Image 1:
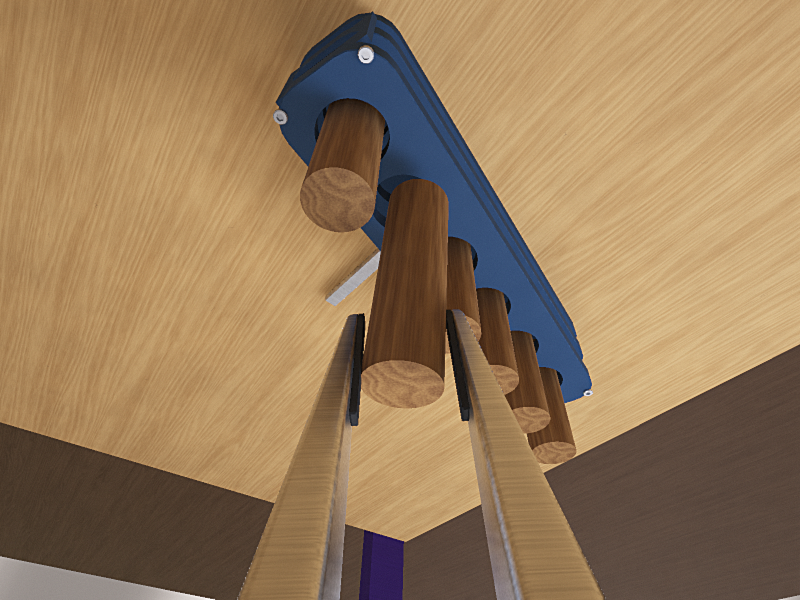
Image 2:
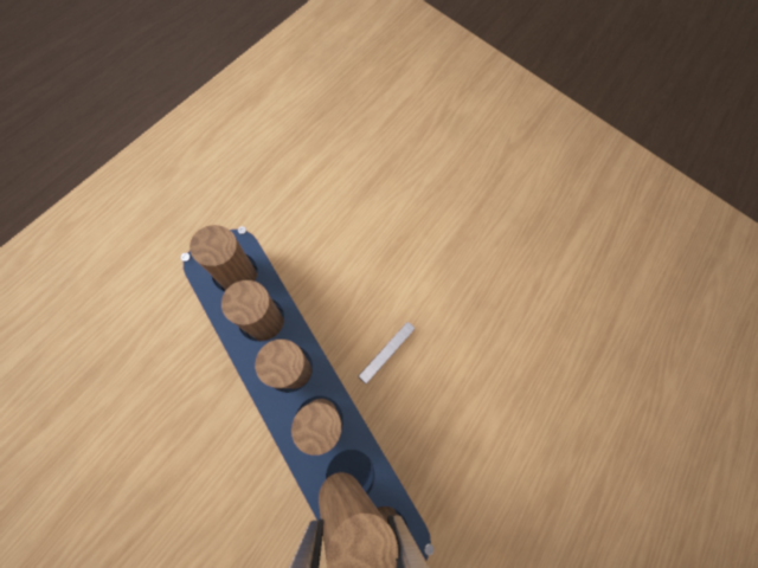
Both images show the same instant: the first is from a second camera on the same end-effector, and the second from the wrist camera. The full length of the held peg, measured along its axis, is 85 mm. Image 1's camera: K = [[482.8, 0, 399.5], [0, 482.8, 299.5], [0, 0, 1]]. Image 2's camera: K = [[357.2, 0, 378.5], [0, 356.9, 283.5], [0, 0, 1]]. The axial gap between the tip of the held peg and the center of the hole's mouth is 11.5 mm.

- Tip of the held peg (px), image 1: (418, 204)
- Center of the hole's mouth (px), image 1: (404, 205)
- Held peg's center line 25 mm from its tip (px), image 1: (414, 245)
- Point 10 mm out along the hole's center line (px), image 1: (403, 218)
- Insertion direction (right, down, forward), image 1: [0.03, -0.69, 0.72]
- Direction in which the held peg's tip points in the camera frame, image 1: [0.08, -0.72, 0.68]
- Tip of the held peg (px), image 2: (340, 496)
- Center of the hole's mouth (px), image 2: (350, 476)
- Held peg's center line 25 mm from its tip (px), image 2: (344, 508)
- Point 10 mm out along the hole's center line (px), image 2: (351, 480)
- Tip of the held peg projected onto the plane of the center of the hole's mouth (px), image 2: (339, 491)
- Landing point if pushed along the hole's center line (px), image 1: (418, 189)
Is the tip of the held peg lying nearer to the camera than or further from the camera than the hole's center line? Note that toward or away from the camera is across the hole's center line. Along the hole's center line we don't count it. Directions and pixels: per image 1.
Nearer
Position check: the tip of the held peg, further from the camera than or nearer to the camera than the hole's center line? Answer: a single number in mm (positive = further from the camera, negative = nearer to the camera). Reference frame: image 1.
-7.7
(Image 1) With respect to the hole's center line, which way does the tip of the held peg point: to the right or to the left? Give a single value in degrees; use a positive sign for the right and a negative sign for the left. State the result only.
3.0
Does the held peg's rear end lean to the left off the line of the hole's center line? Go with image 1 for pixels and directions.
Yes
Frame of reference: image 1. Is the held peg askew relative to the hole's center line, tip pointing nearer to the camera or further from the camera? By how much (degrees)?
Nearer, 2.9°
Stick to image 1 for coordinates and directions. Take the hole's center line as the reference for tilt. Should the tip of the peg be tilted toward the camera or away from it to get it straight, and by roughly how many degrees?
Away from the camera, 2.9°
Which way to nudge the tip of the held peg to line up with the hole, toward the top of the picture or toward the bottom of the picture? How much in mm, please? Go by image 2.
Up, 7.6 mm
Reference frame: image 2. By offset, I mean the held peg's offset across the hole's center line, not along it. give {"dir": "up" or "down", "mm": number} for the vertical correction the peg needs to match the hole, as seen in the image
{"dir": "up", "mm": 7.6}
